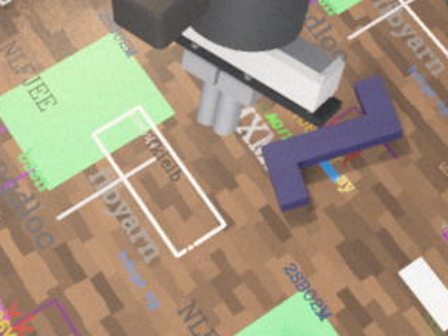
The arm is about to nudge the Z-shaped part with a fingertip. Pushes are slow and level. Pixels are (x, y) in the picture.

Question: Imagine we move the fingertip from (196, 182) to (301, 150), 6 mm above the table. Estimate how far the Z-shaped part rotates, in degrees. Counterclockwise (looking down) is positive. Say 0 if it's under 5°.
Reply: 0
